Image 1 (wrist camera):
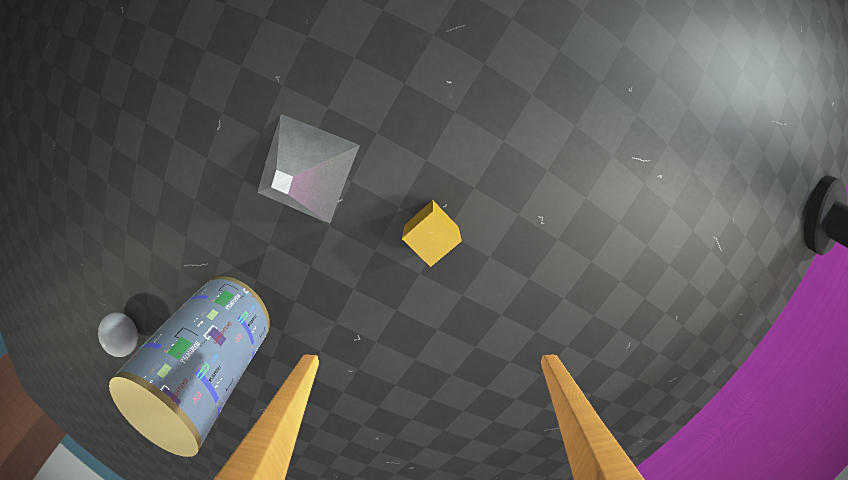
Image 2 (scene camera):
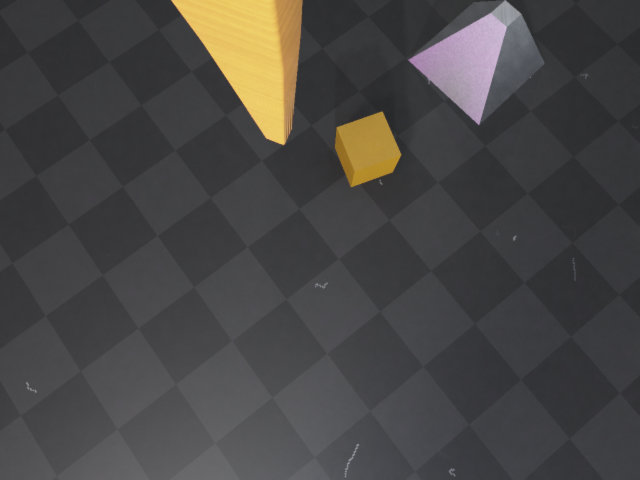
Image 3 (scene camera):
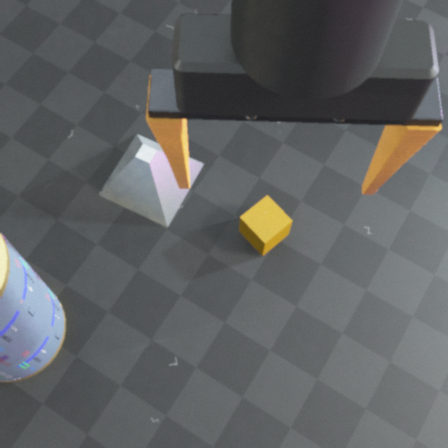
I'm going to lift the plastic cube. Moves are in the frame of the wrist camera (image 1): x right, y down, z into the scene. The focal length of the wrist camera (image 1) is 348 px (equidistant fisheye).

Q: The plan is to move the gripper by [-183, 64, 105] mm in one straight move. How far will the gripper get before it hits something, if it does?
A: About 90 mm
